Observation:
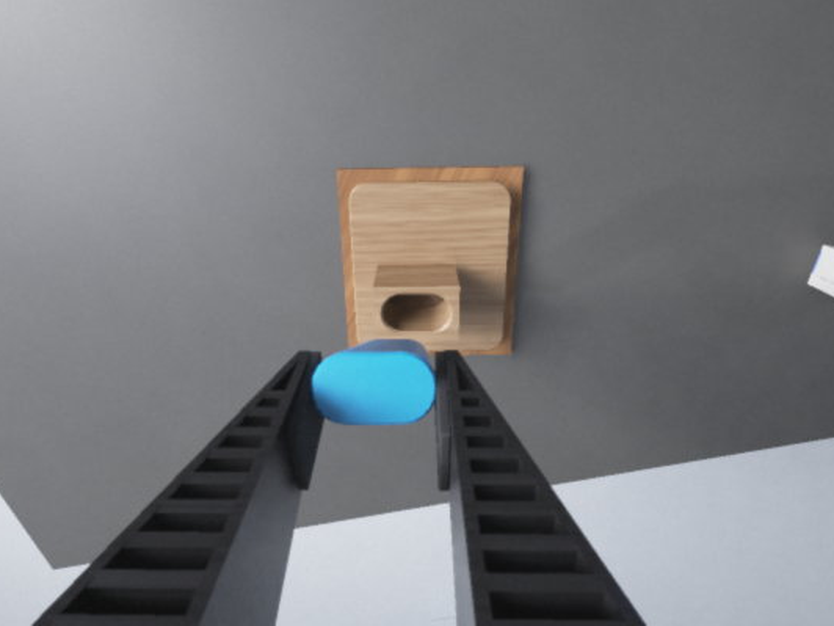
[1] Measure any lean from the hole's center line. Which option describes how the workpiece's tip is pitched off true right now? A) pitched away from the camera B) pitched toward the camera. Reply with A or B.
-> A
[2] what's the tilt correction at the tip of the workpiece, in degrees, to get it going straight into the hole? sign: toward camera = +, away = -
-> +28°
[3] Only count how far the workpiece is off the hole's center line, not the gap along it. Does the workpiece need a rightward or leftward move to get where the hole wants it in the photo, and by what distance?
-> Rightward, 9.0 mm
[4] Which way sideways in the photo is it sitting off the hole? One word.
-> left
